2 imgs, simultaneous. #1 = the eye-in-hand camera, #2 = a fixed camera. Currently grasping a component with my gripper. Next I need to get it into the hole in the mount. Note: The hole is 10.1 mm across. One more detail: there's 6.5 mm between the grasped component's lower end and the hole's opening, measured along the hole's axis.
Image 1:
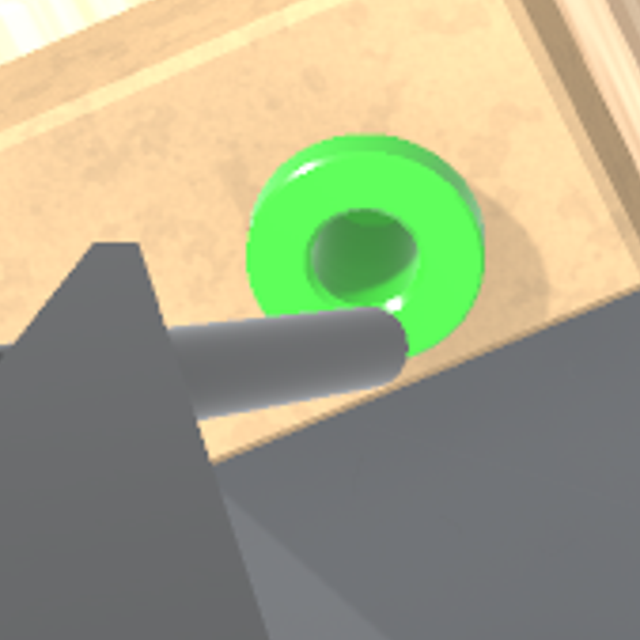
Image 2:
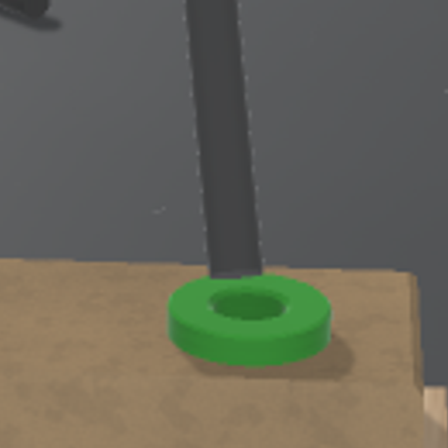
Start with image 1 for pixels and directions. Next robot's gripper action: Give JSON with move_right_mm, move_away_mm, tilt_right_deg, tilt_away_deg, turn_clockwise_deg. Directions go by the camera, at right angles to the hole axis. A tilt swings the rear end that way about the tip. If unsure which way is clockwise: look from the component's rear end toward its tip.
{"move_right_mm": -1.2, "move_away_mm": -5.4, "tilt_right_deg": 21, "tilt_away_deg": 24, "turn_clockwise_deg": 0}
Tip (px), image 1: (370, 347)
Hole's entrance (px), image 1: (365, 262)
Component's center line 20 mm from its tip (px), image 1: (286, 359)
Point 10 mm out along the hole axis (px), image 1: (360, 313)
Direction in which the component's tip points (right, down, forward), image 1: [0.30, 0.08, 0.95]
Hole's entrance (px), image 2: (249, 303)
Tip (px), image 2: (236, 274)
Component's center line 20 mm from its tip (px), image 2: (223, 132)
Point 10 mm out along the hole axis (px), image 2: (249, 237)
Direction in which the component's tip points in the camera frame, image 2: [0.05, 0.97, -0.25]
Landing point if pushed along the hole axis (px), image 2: (235, 318)
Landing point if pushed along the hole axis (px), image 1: (372, 313)

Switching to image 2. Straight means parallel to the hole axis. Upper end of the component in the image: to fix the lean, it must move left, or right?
right
